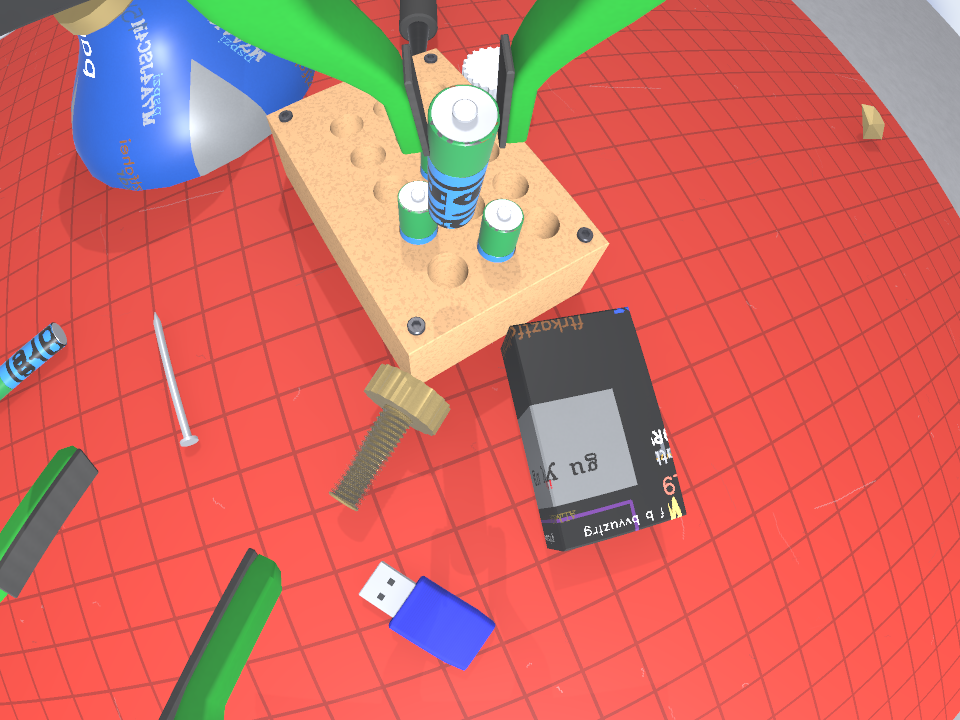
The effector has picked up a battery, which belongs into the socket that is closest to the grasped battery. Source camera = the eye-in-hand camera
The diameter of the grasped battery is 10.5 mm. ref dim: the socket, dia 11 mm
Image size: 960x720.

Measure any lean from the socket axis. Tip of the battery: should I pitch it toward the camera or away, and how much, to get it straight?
Toward, 17°

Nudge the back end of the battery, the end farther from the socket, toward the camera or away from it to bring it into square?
Away from it

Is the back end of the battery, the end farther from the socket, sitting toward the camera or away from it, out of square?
Toward the camera

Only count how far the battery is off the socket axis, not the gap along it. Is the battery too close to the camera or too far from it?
Too far
